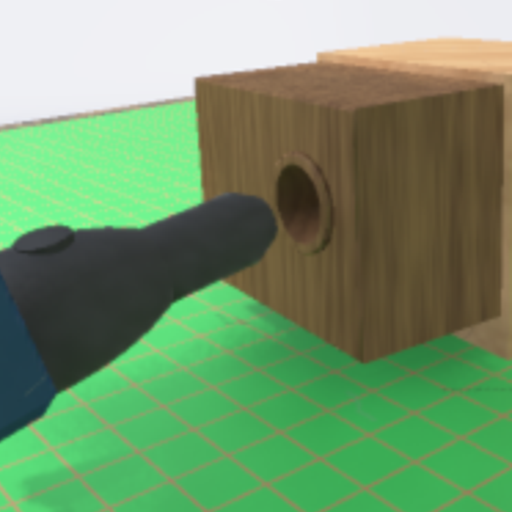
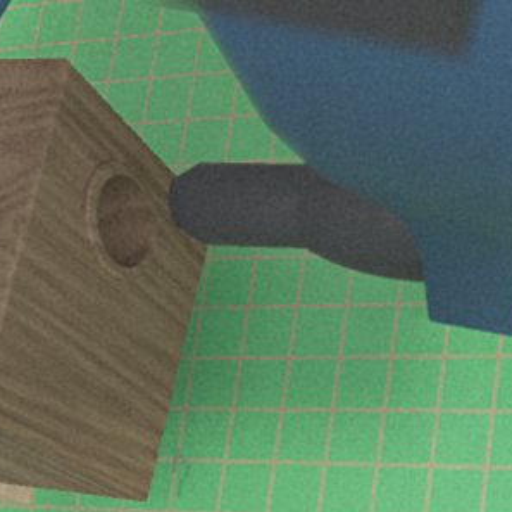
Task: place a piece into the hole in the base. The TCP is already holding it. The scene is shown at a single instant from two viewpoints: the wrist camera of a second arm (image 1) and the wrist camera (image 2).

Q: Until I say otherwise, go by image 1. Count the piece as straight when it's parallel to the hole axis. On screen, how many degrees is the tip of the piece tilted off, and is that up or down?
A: 9°, up
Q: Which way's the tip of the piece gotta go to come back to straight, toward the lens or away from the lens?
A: Toward
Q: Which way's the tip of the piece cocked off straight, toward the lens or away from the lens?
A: Away
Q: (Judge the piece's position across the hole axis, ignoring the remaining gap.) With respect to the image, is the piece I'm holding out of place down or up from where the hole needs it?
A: down
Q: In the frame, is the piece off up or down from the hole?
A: down
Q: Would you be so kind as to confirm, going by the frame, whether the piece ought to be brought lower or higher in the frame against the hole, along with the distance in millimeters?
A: Higher, 0.9 mm
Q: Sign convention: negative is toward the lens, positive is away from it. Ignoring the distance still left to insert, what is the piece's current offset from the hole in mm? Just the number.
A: -2.7
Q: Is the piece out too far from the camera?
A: No
